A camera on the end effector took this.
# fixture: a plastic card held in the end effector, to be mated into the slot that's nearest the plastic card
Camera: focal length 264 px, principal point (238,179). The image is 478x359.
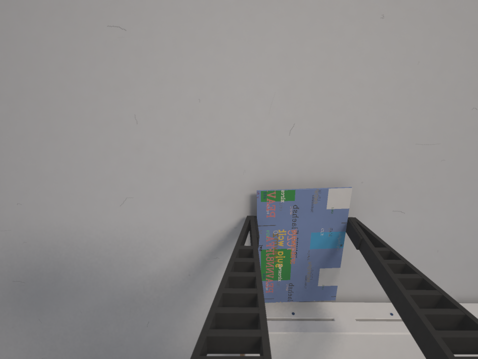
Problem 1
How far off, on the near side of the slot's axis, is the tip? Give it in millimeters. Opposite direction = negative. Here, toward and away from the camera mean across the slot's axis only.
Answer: -6.7
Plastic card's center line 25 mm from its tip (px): (298,273)
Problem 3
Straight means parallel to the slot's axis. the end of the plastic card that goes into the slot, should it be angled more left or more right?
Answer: left
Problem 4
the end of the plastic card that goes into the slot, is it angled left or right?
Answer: right
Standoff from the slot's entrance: 9.3 mm
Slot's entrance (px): (294,319)
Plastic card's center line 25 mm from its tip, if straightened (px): (301,274)
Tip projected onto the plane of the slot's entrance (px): (294,310)
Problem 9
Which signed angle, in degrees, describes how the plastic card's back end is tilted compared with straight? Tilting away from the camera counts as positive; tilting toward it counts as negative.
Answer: +2°
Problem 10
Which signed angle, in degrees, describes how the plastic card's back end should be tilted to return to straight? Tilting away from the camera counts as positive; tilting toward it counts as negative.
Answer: -2°
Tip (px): (296,301)
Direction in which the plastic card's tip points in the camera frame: [0.03, 0.92, 0.39]
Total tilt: 5°
